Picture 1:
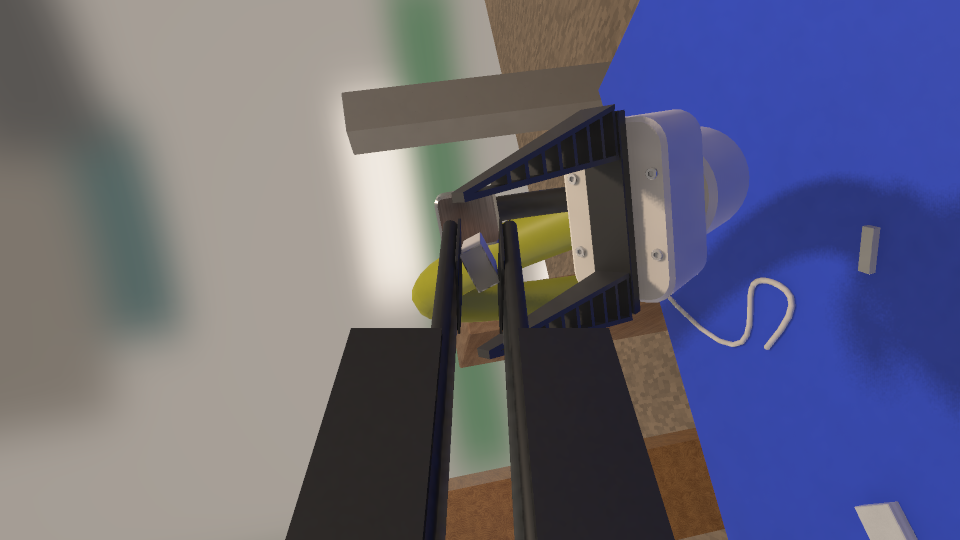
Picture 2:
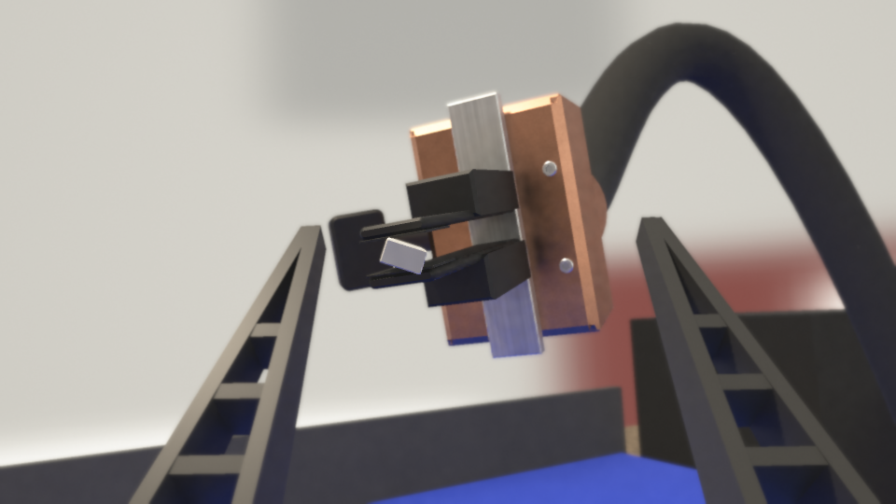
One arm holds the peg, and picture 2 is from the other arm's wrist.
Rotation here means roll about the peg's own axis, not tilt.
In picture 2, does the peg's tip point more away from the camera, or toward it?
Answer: toward
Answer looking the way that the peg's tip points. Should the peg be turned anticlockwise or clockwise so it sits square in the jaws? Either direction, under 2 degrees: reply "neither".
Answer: clockwise
